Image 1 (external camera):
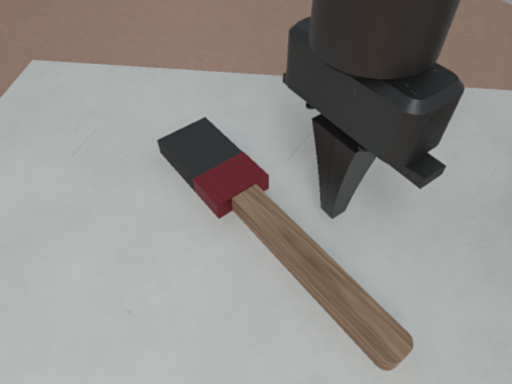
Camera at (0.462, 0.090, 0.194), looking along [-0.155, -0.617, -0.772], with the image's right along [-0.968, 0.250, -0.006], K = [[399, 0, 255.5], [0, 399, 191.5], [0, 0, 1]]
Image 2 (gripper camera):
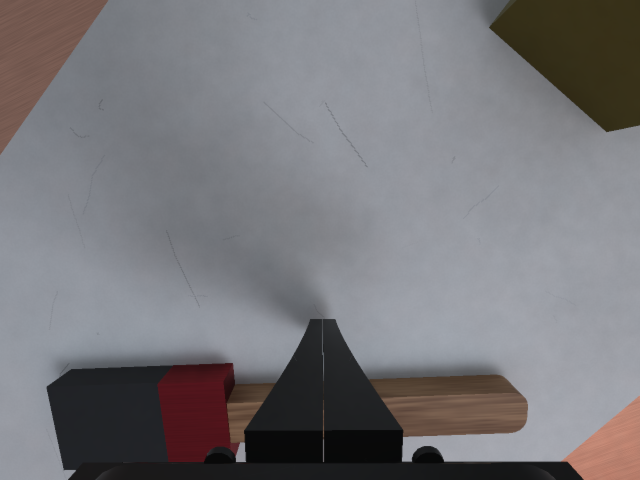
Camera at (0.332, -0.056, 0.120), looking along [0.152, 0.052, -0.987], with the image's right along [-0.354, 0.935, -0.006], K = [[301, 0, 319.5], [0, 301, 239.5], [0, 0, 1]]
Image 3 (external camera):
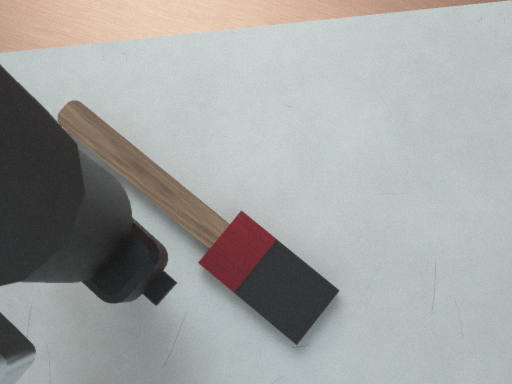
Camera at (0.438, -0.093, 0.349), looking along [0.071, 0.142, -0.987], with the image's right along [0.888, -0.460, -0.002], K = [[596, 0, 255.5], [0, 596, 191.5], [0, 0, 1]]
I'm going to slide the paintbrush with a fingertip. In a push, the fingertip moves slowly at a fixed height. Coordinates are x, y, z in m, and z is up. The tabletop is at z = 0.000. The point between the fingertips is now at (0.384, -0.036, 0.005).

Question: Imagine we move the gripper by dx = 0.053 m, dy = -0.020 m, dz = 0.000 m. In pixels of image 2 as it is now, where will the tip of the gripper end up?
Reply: (236, 422)

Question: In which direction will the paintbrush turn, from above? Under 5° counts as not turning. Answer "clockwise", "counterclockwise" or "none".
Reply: none
